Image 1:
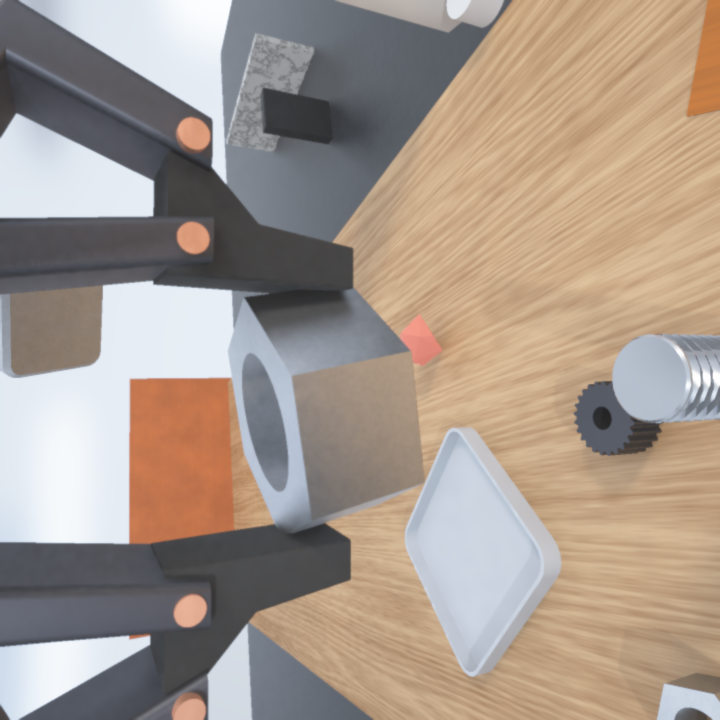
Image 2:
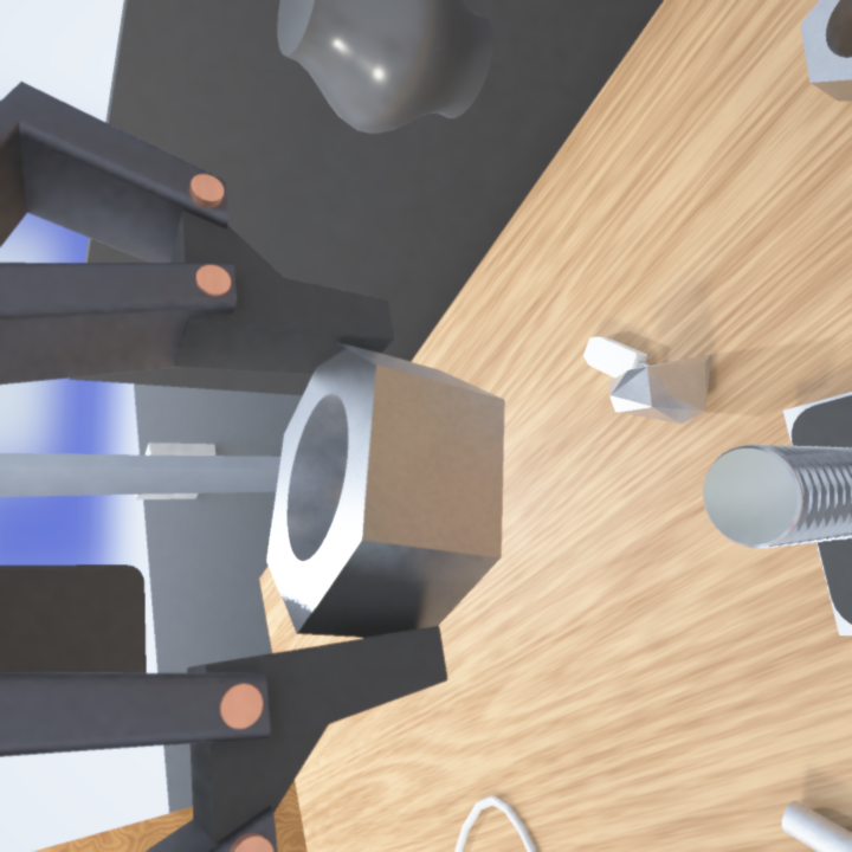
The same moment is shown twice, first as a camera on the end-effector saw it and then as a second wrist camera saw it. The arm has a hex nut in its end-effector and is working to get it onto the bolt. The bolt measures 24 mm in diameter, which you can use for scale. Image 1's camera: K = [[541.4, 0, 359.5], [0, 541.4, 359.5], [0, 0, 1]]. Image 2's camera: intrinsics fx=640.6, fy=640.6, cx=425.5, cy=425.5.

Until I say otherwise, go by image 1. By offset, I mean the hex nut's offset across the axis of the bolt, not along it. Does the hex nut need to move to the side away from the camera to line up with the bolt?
Yes
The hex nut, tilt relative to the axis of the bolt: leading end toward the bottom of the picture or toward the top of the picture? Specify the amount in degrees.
Up, 11°
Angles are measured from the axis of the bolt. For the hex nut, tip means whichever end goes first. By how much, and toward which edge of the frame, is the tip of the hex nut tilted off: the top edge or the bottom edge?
11° toward the top edge
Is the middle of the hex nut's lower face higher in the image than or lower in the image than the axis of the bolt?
Lower
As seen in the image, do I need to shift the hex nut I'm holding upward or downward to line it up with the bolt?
upward
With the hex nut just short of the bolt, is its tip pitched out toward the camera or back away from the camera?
Back away from the camera
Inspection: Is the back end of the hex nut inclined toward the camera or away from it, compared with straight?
The back end is inclined 2° toward the camera.
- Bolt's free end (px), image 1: (646, 378)
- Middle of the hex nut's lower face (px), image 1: (364, 397)
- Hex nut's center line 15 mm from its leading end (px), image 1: (291, 415)
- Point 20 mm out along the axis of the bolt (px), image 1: (589, 379)
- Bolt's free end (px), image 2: (747, 496)
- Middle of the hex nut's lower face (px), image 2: (434, 496)
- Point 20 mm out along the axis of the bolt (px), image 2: (694, 498)
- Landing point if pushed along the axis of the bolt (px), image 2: (727, 488)
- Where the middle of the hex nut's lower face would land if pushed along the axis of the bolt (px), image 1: (661, 390)
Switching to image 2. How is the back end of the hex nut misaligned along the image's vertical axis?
Tilted up
